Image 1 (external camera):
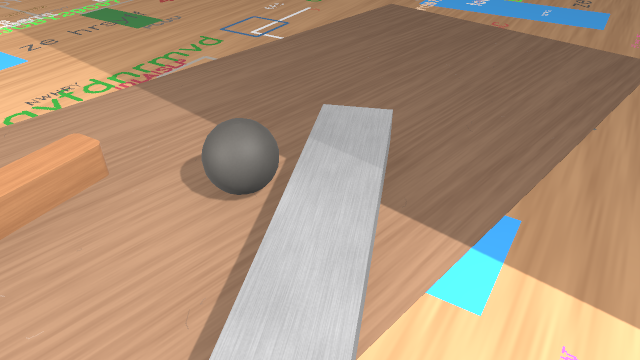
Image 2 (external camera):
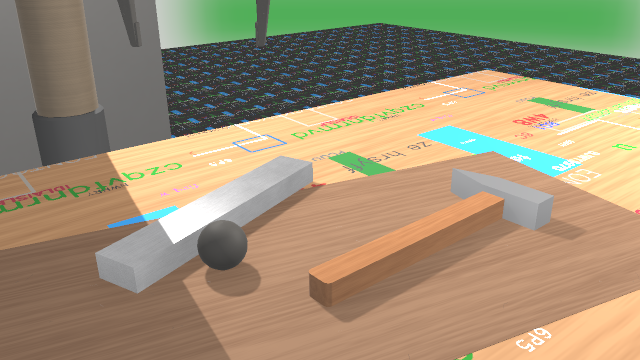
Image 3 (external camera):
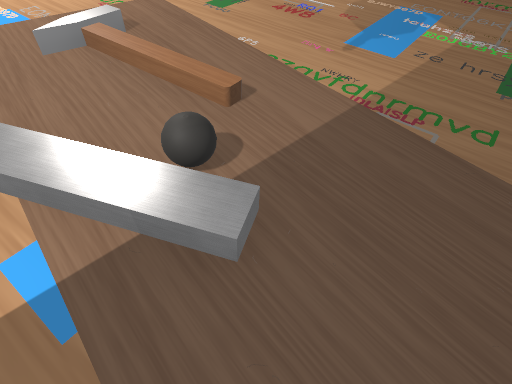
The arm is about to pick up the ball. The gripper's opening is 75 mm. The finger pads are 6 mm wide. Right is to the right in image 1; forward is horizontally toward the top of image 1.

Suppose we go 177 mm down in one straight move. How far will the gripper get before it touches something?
About 143 mm
